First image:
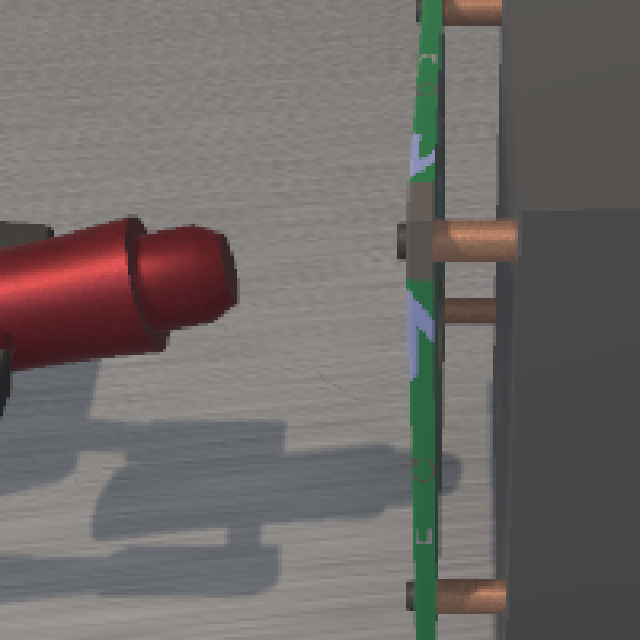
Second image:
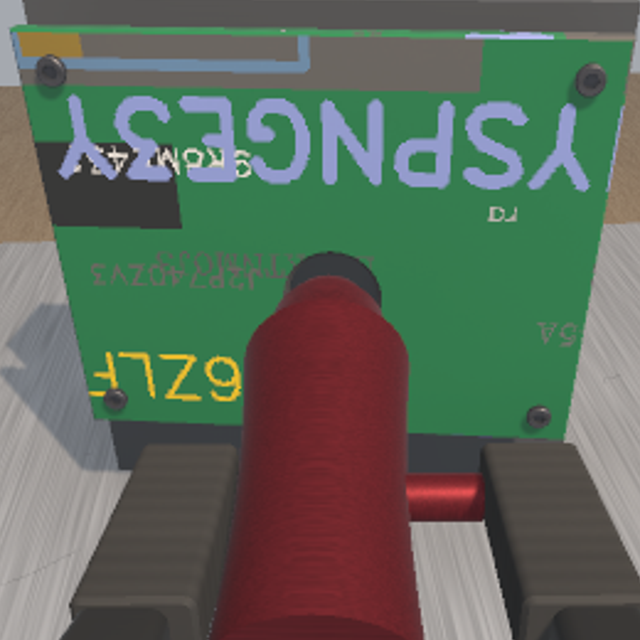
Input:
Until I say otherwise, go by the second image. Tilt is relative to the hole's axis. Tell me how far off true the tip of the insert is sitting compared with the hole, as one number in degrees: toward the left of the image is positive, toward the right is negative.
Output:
6°
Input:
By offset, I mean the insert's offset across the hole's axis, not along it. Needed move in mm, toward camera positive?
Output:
-12.4 mm
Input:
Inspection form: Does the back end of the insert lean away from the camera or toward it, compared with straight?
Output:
The back end leans 8° away from the camera.
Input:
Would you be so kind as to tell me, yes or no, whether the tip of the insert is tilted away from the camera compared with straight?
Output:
No
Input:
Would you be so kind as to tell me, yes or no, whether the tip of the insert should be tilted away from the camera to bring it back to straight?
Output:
Yes
